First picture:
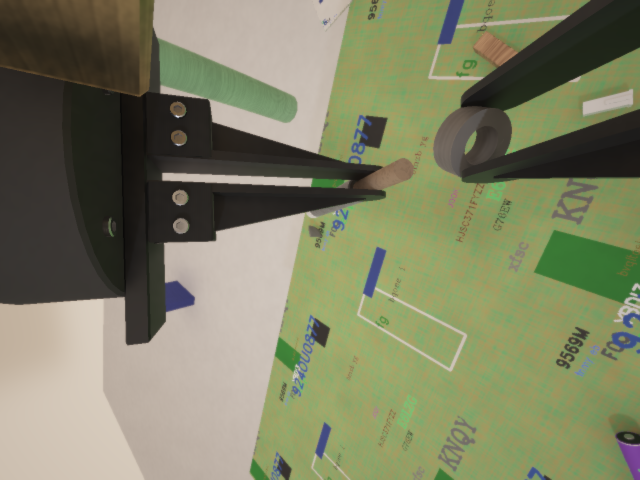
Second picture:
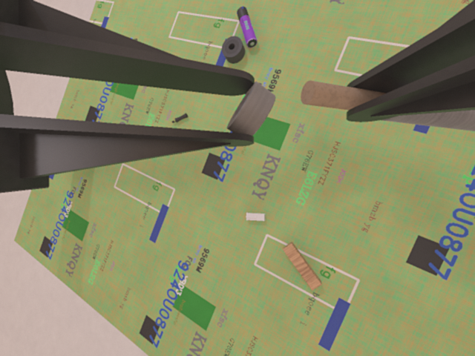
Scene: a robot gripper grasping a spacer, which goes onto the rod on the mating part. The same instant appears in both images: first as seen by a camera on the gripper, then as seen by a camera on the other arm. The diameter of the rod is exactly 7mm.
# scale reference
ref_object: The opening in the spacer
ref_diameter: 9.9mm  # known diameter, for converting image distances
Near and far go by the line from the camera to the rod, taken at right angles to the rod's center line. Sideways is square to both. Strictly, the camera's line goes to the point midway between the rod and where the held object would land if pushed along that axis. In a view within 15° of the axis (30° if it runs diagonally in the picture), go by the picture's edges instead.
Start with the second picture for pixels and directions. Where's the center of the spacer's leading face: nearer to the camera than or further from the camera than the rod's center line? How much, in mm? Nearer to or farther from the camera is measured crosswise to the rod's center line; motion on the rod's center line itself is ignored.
Further, 8.7 mm
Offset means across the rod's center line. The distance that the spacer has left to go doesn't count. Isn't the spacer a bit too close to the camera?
No
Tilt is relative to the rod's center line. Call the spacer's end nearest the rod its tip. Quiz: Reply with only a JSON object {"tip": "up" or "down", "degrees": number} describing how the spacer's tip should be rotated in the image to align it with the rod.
{"tip": "up", "degrees": 27}
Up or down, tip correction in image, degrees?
Up 27°
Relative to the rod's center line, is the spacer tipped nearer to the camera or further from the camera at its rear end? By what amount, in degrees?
Further, 12 degrees
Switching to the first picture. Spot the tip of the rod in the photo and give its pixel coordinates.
(403, 169)
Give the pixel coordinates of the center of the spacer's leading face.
(461, 140)
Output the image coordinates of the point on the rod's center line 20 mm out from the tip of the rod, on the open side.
(449, 148)
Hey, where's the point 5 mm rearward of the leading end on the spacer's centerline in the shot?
(473, 143)
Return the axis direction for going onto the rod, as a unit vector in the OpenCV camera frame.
[-0.27, 0.01, 0.96]
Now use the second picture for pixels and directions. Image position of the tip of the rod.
(307, 92)
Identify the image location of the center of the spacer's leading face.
(259, 118)
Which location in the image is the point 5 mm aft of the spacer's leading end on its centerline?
(247, 110)
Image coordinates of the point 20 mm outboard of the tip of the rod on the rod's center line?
(246, 83)
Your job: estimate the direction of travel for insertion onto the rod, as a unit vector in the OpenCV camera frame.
[0.95, 0.00, 0.30]
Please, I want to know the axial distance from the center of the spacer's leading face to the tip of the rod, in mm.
11.1 mm
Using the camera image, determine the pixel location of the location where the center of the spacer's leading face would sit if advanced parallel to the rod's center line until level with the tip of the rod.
(287, 121)
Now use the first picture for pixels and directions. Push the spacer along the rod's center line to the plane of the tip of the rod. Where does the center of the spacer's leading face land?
(435, 152)
